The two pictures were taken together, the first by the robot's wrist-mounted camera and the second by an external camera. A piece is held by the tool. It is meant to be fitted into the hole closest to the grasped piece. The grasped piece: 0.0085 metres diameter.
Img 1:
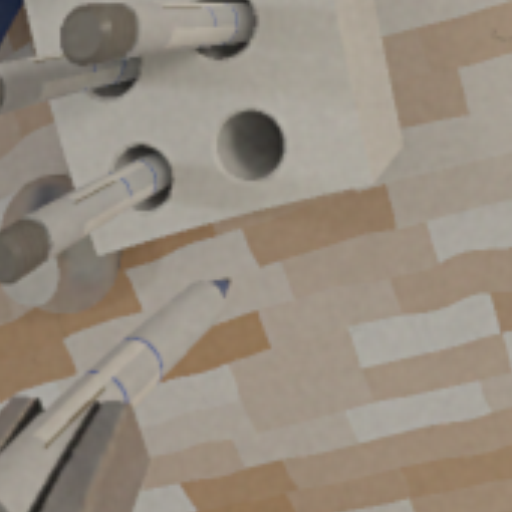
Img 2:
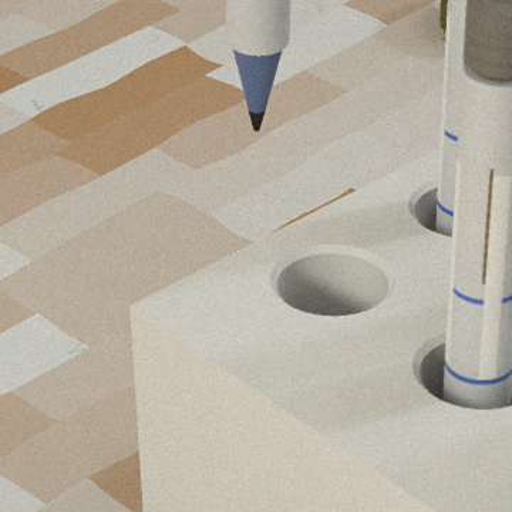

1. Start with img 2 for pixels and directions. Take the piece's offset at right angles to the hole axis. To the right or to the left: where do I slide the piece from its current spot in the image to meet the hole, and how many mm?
To the right, 10 mm

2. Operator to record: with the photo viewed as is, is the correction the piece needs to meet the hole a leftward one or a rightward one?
Rightward

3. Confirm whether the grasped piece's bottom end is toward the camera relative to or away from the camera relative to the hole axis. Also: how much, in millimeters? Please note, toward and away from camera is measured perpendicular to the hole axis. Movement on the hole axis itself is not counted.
away, 24 mm

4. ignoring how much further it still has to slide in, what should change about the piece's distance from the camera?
make it closer

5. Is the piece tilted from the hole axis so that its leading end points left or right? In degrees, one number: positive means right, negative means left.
-1

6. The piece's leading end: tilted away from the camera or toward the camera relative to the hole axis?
away

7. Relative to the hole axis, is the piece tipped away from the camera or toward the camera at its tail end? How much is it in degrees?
toward, 4°

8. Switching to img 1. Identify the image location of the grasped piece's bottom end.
[229, 280]

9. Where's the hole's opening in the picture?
[248, 146]

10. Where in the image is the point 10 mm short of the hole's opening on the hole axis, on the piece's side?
[231, 155]

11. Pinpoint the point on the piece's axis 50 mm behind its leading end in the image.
[116, 385]

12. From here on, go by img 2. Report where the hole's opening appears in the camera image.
[332, 279]

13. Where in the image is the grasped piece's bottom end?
[256, 129]

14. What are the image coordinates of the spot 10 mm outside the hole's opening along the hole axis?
[333, 214]

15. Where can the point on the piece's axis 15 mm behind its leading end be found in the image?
[257, 35]

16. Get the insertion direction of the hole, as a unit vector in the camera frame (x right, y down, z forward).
[-0.01, 0.80, 0.60]

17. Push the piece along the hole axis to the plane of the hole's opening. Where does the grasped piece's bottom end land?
[257, 183]

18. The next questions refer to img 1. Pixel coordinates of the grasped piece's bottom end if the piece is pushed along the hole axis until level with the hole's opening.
[242, 265]

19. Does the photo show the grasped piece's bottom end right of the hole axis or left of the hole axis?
left

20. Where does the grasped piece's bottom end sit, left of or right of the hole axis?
left

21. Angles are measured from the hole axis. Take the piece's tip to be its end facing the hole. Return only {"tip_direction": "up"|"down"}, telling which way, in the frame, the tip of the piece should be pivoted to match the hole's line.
{"tip_direction": "up"}

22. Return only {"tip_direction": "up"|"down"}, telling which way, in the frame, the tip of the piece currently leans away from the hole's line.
{"tip_direction": "down"}
